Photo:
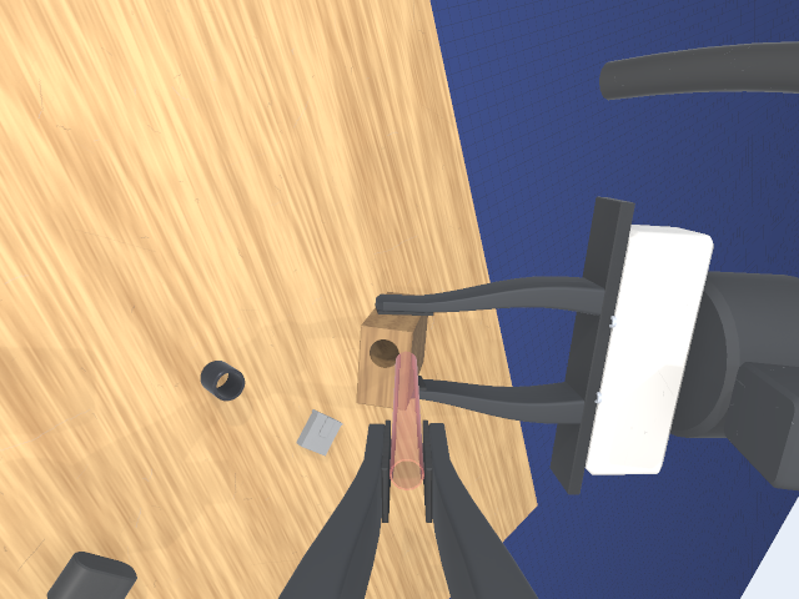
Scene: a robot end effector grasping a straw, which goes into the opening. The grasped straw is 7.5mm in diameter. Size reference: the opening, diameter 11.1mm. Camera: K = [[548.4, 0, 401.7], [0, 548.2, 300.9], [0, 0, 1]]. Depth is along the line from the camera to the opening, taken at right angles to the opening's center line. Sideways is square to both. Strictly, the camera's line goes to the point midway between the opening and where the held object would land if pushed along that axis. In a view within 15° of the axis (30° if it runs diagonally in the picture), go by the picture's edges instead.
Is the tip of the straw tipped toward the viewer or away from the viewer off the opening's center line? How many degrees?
6 degrees away
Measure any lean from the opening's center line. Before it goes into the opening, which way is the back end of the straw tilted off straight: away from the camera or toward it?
The back end is tilted 6° toward the camera.
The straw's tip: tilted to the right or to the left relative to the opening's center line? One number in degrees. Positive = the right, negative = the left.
-7
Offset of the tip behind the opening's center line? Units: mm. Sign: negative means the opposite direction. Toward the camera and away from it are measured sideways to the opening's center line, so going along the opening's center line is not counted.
-4
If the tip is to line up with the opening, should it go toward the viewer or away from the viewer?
Away
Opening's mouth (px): (384, 353)
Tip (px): (406, 361)
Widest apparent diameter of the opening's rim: 30 px
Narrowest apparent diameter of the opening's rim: 28 px
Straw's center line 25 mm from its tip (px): (406, 388)
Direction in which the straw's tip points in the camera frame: [0.01, -0.22, 0.98]
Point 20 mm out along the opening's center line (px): (372, 374)
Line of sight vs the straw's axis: 19 degrees
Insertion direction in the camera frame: [0.17, -0.26, 0.95]
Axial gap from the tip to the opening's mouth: 8 mm
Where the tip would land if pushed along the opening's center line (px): (409, 354)
